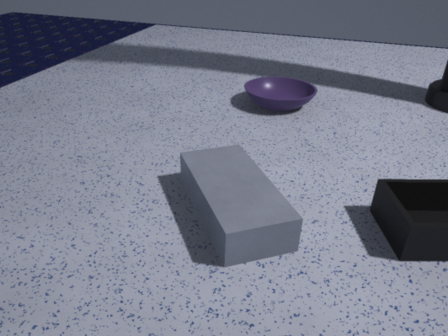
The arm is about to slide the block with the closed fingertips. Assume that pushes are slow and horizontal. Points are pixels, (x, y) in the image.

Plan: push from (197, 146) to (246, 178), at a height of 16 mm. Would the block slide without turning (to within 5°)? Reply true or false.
false
